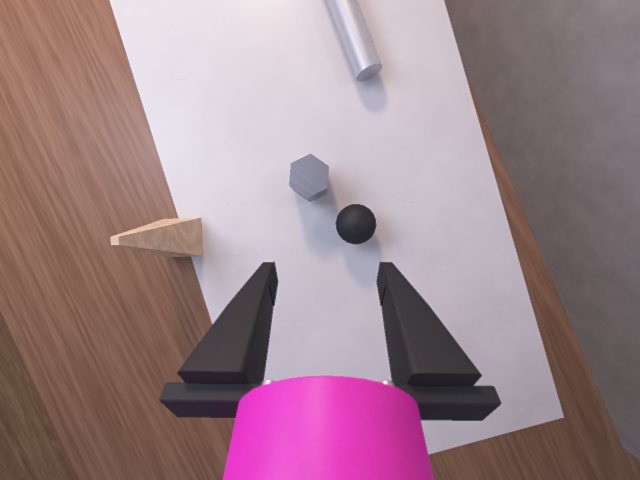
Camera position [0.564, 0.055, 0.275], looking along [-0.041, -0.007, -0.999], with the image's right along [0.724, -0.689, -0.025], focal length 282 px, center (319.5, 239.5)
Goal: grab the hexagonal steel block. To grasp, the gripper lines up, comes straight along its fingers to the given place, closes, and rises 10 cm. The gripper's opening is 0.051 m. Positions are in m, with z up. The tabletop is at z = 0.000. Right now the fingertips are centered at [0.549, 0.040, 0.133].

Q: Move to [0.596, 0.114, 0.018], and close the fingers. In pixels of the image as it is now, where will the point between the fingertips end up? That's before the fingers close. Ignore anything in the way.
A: [308, 159]

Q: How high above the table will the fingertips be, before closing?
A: 0.018 m

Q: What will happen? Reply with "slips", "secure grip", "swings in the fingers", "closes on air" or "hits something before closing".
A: secure grip

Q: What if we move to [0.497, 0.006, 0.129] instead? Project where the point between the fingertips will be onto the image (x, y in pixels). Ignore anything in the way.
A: [300, 385]

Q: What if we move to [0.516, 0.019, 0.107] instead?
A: [310, 328]
